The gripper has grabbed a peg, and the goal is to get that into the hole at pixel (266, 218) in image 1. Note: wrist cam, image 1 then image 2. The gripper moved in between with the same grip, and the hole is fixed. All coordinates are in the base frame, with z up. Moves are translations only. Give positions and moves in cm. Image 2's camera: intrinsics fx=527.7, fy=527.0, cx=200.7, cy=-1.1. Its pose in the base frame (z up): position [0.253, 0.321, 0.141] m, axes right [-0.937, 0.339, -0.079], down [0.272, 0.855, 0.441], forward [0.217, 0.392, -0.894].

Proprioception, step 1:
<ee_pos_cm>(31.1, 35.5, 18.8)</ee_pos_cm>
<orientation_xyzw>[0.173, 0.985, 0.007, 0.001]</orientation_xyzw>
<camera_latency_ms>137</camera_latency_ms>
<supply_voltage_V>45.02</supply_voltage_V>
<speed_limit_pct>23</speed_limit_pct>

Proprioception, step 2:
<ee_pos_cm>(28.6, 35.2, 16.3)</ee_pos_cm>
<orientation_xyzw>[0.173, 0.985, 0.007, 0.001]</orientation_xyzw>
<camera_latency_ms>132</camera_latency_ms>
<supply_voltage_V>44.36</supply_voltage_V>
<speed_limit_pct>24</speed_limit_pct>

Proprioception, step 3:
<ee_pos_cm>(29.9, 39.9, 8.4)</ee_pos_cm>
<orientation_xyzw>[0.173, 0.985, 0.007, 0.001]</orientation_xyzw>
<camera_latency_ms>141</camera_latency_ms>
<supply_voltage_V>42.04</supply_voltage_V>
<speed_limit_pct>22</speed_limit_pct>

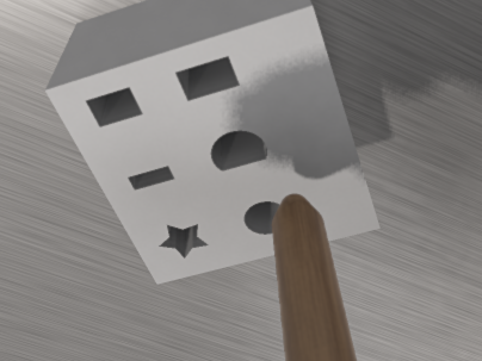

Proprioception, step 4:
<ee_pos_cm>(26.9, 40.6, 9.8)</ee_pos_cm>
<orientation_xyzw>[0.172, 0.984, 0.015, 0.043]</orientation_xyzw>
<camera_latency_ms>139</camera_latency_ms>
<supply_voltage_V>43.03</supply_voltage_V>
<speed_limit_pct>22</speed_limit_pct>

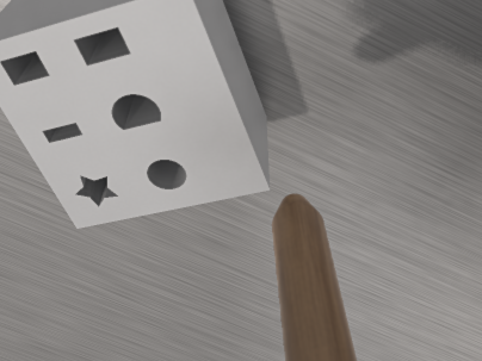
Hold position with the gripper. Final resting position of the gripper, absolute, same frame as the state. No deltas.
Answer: (26.9, 40.6, 9.8)
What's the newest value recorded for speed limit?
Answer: 22%
